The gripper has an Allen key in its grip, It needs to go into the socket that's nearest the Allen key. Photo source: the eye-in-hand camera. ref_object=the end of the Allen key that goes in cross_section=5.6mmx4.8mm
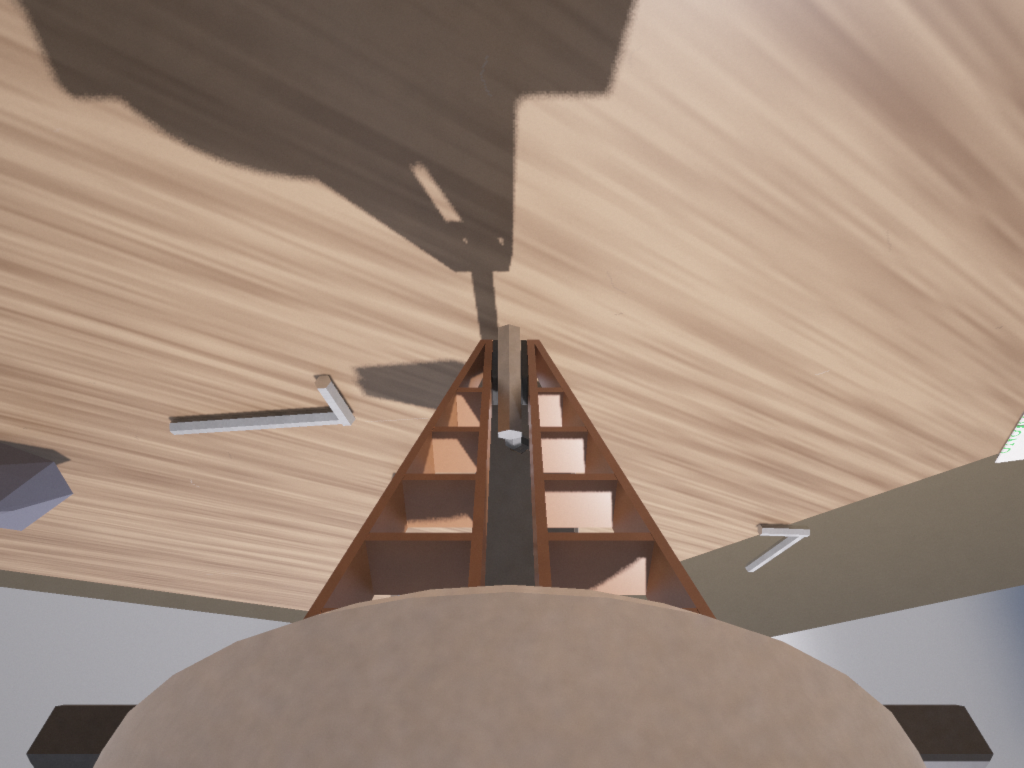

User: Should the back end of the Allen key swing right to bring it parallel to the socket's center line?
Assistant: no
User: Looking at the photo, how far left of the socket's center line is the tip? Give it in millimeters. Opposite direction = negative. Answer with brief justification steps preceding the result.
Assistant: Tip at (513, 441), socket at (520, 443)
Gap along the axis ≈ 6.6 mm
Pushed straight in, it lands at (515, 451)
Its miss has a component of 5.9 px left
Scale that way ≈ 3.16 px/mm
Offset = 5.9 / 3.16 = 1.9 mm
=> 1.9
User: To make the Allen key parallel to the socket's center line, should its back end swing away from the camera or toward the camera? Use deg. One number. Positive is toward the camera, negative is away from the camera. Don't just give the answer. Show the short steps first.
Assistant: If it were straight, the Allen key would be seen about 28° from end-on
It's seen about 20° from end-on
Its back end leans 28 - 20 = 8° toward the camera, so its tip points away from the camera
=> -8
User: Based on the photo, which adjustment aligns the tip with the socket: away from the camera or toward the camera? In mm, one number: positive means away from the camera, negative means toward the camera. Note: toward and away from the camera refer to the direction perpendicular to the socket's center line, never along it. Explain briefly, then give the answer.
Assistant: Tip at (513, 441), socket at (520, 443)
Gap along the axis ≈ 6.6 mm
Pushed straight in, it lands at (515, 451)
Its miss has a component of 5.8 px toward the camera
Scale that way ≈ 2.83 px/mm
Offset = 5.8 / 2.83 = 2.0 mm
=> 2.0
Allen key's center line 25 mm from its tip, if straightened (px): (502, 400)
